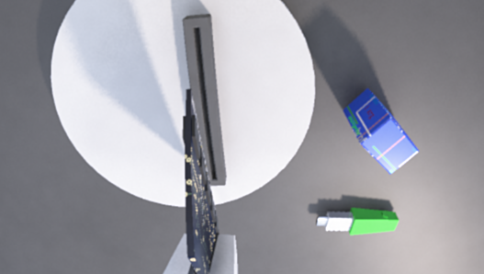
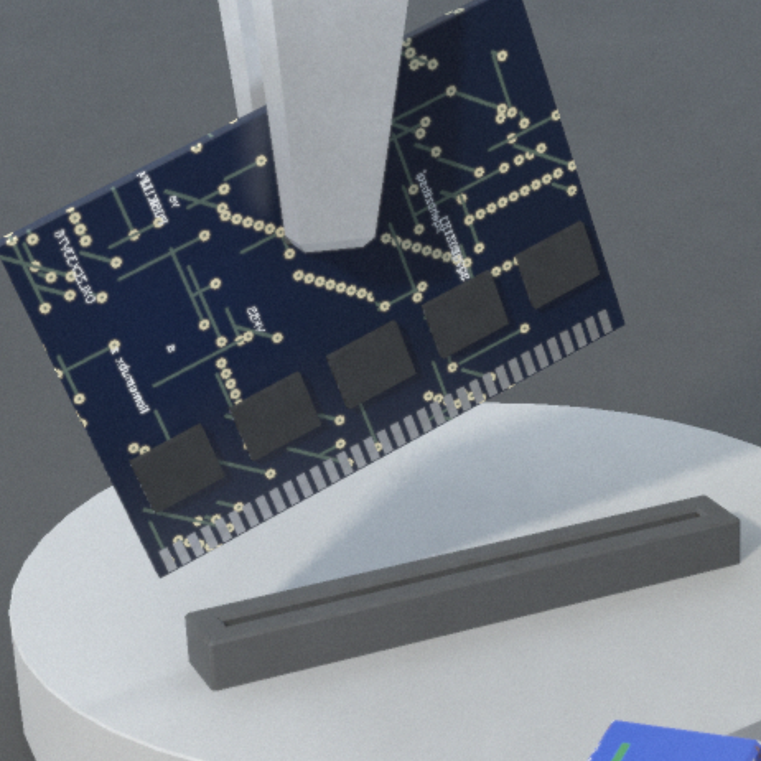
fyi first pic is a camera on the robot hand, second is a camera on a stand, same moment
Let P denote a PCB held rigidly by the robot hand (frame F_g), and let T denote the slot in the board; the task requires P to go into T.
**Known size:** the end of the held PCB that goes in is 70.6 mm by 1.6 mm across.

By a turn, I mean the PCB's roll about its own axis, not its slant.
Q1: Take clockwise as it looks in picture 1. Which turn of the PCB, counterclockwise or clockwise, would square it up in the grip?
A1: Counterclockwise
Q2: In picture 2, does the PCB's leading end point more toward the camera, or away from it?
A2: Away
